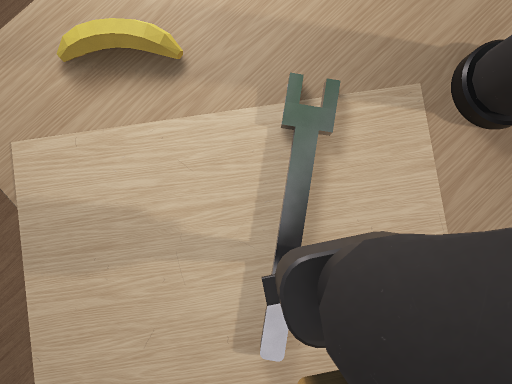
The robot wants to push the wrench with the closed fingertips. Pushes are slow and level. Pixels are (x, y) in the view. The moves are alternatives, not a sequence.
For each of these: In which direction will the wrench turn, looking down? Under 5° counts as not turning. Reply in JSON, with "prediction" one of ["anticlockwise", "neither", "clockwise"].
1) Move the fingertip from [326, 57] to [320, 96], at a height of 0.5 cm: {"prediction": "neither"}
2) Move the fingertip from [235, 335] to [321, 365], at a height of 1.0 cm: {"prediction": "anticlockwise"}
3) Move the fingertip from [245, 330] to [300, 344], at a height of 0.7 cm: {"prediction": "anticlockwise"}
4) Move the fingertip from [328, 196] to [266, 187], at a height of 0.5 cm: {"prediction": "anticlockwise"}
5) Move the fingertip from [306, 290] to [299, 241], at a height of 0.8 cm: {"prediction": "neither"}
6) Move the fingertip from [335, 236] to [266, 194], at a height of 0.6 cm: {"prediction": "clockwise"}
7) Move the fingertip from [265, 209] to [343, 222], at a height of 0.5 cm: {"prediction": "anticlockwise"}
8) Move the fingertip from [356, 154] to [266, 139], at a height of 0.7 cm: {"prediction": "anticlockwise"}
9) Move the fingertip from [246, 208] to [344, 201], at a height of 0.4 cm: {"prediction": "anticlockwise"}
